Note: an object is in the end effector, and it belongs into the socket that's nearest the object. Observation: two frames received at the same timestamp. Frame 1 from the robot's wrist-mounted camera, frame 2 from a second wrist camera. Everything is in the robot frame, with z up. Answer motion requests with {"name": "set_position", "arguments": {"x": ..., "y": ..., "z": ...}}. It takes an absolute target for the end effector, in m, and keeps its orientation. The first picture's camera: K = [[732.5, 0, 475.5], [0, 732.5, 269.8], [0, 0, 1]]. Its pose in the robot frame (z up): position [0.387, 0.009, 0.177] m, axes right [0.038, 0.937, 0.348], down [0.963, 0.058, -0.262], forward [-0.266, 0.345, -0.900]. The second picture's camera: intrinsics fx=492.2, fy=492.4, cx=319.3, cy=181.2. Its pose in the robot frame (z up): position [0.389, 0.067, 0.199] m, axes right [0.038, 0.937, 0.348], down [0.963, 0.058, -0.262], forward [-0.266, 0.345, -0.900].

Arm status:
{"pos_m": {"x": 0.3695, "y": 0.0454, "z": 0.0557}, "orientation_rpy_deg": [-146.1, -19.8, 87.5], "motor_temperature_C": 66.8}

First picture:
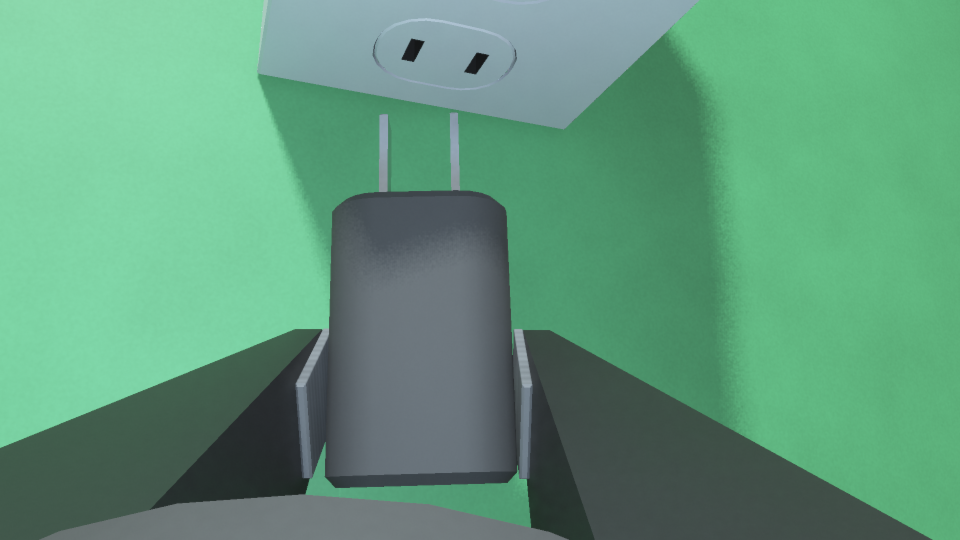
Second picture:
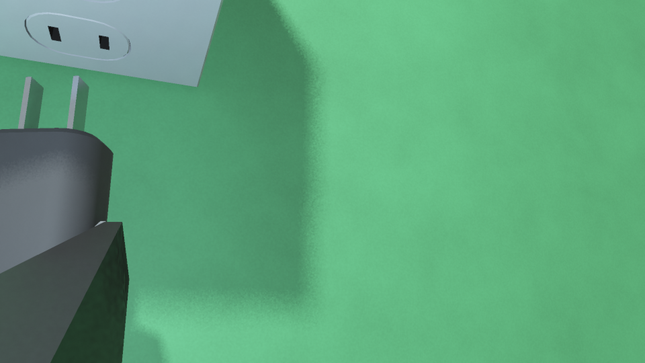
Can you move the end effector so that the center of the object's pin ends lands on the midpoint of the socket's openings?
{"name": "set_position", "arguments": {"x": 0.3568, "y": 0.0499, "z": 0.0580}}
